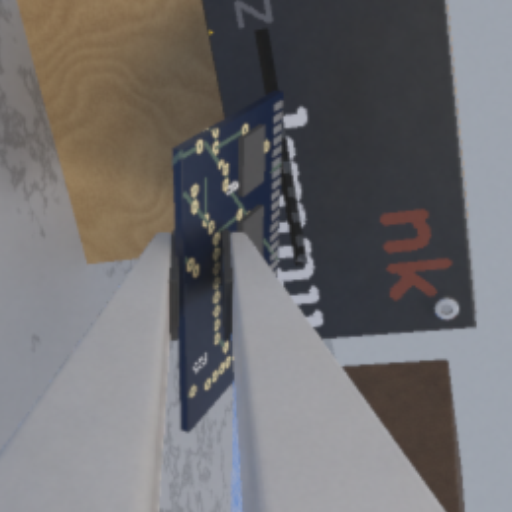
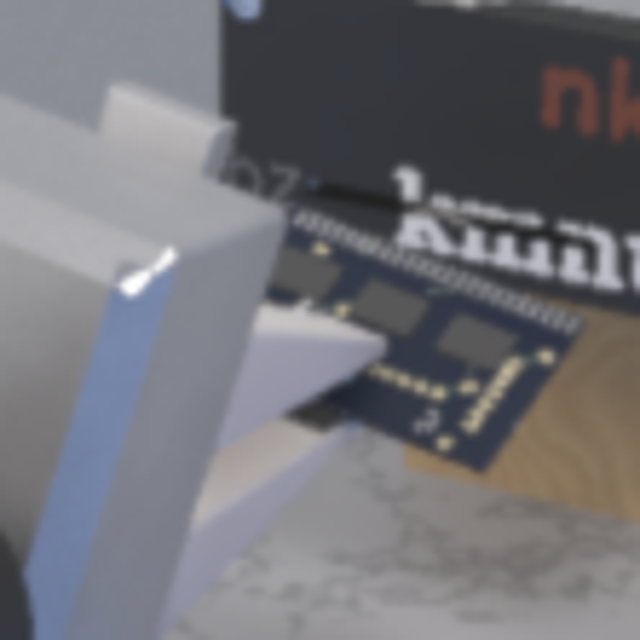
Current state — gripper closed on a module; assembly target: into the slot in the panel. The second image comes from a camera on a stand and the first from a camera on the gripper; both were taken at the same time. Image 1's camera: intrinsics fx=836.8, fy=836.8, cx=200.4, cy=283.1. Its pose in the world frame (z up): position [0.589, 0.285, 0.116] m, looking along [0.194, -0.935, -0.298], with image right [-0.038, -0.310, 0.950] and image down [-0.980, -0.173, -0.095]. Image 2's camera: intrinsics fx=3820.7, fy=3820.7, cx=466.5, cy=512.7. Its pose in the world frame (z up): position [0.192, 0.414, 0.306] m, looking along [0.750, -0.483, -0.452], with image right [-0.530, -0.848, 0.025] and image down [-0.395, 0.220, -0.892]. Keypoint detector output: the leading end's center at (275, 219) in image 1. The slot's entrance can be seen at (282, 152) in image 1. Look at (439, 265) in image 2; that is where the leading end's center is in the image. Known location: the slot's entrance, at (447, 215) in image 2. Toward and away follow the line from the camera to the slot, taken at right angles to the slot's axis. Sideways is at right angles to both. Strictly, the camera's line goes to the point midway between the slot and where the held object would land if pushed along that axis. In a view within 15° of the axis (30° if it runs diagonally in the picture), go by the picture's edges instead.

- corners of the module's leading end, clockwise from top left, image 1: (275, 92), (283, 93), (276, 330), (268, 328)
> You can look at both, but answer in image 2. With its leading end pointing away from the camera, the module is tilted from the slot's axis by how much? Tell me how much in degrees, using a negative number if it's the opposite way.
-9.8
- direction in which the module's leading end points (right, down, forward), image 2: [0.41, -0.60, 0.68]
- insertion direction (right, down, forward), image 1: [0.24, -0.39, 0.89]
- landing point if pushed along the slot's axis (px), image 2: (493, 222)
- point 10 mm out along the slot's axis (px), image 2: (418, 237)
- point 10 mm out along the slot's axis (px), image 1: (274, 166)
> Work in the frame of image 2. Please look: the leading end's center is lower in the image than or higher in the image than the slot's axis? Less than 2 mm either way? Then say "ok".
lower
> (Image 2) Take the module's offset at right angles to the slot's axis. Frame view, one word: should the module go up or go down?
up
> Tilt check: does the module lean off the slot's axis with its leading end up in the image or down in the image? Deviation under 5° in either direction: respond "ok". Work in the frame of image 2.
up
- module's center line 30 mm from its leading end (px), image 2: (351, 384)
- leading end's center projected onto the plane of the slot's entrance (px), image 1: (290, 189)
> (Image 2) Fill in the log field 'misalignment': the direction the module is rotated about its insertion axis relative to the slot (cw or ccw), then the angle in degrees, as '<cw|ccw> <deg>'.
cw 12.3
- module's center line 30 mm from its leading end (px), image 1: (200, 285)
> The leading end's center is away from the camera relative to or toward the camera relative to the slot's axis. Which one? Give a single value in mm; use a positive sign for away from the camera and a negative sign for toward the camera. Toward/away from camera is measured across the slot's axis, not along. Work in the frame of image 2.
-6
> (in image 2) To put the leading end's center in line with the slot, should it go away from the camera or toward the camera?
away
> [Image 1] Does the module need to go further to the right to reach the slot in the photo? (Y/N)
N
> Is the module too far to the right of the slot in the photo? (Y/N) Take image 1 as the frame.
Y
